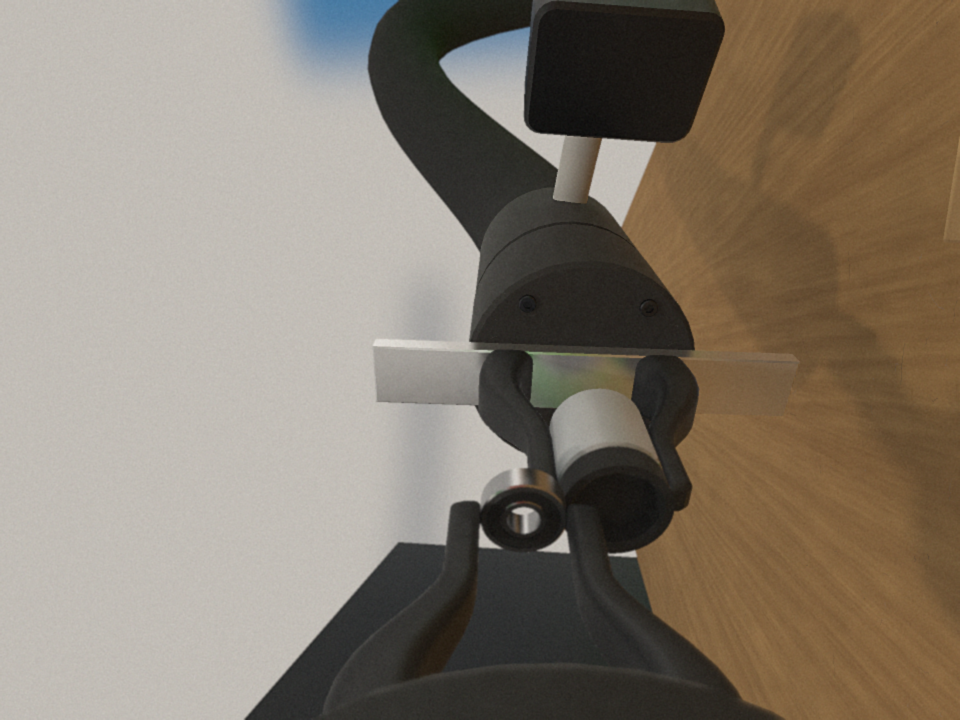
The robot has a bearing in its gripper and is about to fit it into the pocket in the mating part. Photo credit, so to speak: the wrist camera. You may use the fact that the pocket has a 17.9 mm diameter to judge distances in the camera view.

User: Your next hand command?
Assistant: Move the bearing 18.5 mm right and 5.7 mm away from the camera. Then push it straight in.
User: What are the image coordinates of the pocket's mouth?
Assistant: [617, 511]
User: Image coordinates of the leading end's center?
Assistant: [522, 502]
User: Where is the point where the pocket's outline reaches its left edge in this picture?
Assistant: [573, 517]
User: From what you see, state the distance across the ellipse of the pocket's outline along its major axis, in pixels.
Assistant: 89 px
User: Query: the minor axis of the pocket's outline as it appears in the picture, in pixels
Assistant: 68 px
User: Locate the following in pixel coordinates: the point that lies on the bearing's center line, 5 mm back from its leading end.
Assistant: [523, 519]
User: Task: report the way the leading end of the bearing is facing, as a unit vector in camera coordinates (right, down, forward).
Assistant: [0.02, -0.45, 0.89]
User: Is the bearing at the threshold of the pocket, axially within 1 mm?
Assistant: yes
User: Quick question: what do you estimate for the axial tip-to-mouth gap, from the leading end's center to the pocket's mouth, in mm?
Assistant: 0.1 mm
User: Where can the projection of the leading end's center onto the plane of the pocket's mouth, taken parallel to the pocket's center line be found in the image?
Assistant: [522, 501]
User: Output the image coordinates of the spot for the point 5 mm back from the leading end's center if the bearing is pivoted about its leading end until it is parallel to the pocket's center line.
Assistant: [523, 519]
